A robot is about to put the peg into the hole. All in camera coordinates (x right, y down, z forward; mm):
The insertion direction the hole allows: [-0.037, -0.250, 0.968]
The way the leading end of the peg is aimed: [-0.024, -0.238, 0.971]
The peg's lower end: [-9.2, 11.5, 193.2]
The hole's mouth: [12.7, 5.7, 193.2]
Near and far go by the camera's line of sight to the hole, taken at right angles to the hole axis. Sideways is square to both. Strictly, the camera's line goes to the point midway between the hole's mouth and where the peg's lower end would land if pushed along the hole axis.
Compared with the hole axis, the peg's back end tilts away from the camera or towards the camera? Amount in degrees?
Towards, 0.8 degrees
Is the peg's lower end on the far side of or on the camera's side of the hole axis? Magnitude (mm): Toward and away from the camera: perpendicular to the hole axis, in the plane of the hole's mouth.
Far side, 2.2 mm
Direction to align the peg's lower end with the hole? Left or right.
Right
